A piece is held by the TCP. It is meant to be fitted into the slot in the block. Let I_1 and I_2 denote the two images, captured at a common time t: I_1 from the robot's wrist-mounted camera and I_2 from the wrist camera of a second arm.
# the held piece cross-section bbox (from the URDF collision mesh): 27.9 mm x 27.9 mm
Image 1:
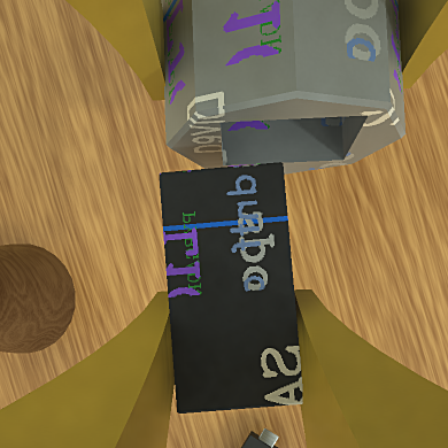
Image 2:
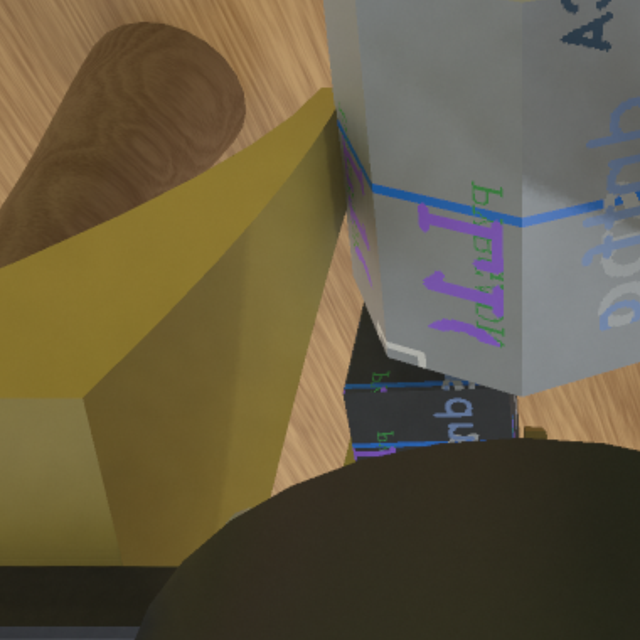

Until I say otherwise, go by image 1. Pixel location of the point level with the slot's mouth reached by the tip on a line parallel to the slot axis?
(220, 143)

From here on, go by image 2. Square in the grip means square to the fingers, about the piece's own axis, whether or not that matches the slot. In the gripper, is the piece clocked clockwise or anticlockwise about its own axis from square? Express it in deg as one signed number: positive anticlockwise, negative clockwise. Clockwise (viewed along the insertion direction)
0

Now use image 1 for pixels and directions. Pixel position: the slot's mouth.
(288, 143)

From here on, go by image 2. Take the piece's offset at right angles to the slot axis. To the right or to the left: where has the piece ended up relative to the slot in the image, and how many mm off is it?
To the left, 16.9 mm

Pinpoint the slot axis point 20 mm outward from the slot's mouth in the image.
(525, 367)

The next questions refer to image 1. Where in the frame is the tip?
(221, 183)

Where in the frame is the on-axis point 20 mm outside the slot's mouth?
(291, 222)

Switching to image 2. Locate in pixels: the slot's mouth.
(525, 281)

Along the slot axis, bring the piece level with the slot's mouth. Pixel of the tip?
(429, 289)

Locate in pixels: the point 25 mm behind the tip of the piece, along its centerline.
(443, 433)

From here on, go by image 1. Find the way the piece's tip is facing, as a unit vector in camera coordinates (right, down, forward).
[-0.08, -1.00, 0.06]

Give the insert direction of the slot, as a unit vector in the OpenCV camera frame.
[-0.04, -1.00, 0.06]

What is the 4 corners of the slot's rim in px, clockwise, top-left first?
(220, 122), (368, 115), (343, 160), (222, 165)

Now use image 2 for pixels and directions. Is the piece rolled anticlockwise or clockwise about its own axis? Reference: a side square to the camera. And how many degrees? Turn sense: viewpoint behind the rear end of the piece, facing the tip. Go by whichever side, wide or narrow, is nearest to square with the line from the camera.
anticlockwise, 9 deg

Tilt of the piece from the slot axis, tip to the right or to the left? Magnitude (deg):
left, 2 deg

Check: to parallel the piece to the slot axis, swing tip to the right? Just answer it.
yes

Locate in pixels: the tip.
(432, 333)

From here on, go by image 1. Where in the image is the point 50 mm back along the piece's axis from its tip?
(238, 387)

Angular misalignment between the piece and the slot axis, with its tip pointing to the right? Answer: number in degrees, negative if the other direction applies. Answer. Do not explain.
-2

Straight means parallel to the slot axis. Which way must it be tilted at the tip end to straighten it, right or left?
right
